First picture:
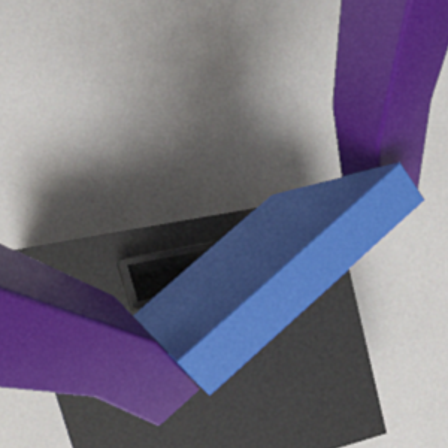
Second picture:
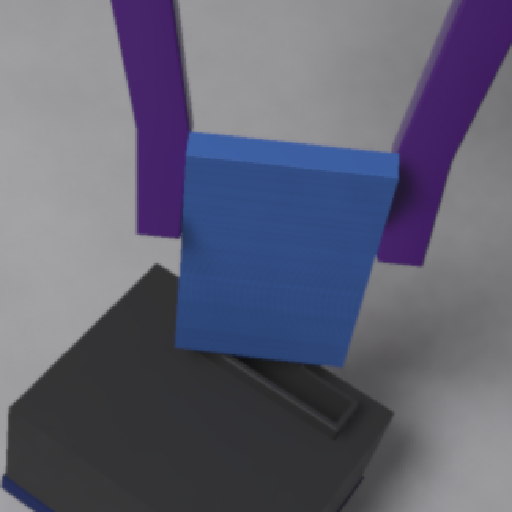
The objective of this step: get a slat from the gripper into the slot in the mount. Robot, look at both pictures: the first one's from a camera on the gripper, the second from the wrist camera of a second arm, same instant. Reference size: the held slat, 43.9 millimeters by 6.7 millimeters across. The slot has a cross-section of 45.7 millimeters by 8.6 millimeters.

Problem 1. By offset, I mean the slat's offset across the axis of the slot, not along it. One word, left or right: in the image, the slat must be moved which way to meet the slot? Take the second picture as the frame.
right

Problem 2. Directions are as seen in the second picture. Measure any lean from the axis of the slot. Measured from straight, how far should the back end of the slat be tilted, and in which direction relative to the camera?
6.5°, away from the camera

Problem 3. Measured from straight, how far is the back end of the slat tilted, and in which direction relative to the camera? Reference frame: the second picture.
6.5°, toward the camera

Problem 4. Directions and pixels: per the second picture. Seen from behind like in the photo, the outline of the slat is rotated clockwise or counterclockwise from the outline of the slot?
counterclockwise

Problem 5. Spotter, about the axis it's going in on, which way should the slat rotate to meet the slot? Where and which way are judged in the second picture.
Clockwise

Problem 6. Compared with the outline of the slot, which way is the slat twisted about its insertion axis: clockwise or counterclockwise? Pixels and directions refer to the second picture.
It's twisted counterclockwise.

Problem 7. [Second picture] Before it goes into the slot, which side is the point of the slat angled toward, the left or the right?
It's angled toward the right.

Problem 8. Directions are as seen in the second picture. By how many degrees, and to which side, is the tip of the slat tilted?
4.3° to the right

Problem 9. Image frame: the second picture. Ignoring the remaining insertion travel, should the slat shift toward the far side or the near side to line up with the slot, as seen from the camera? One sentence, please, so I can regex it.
It should shift toward the near side.
